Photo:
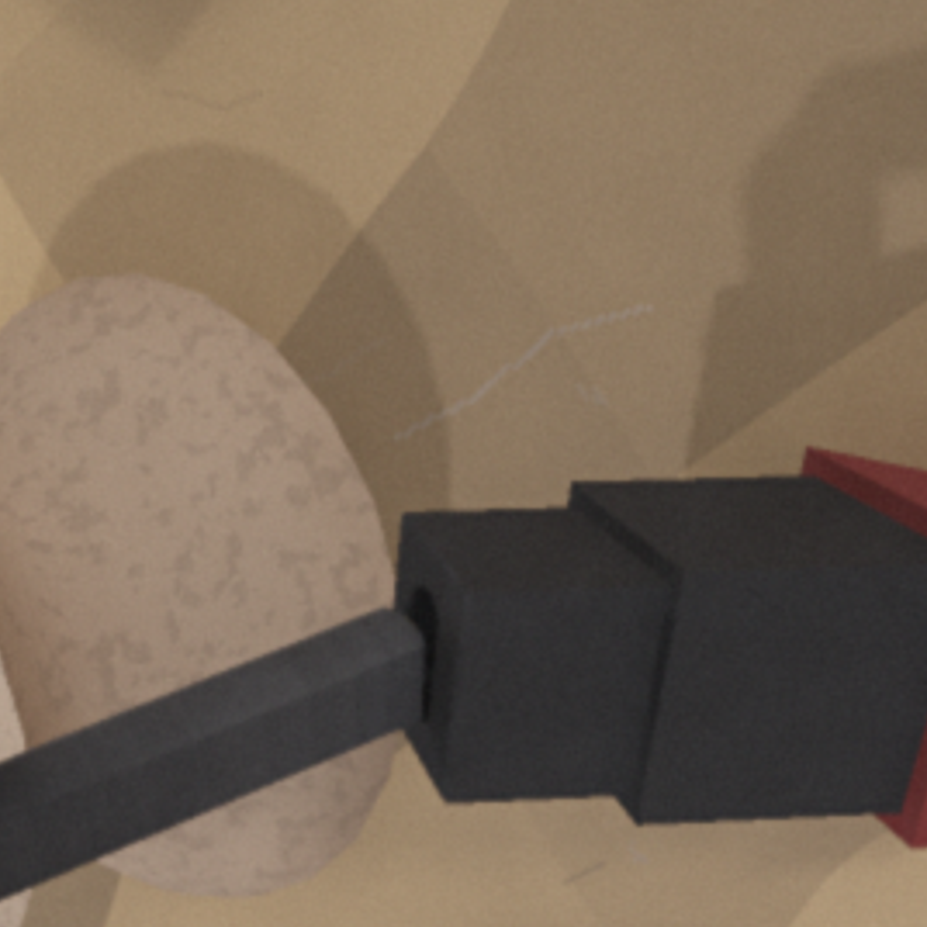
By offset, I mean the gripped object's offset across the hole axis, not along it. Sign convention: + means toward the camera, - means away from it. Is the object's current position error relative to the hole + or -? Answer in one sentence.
The error is +.
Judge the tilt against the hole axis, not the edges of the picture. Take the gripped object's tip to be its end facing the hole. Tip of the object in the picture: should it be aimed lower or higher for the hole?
lower
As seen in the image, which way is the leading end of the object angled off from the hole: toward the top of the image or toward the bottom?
top
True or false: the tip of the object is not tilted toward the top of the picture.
False
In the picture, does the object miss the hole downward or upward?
It misses downward in the picture.
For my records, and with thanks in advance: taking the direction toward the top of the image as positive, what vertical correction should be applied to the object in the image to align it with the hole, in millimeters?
+1 mm
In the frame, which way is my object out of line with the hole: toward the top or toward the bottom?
bottom
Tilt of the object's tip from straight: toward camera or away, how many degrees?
Away, 10°
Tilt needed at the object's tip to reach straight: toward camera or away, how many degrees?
Toward, 10°
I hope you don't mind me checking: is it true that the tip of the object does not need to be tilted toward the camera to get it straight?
No
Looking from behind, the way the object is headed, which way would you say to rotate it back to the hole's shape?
Counterclockwise.
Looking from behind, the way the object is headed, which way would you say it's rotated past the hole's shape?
Clockwise.
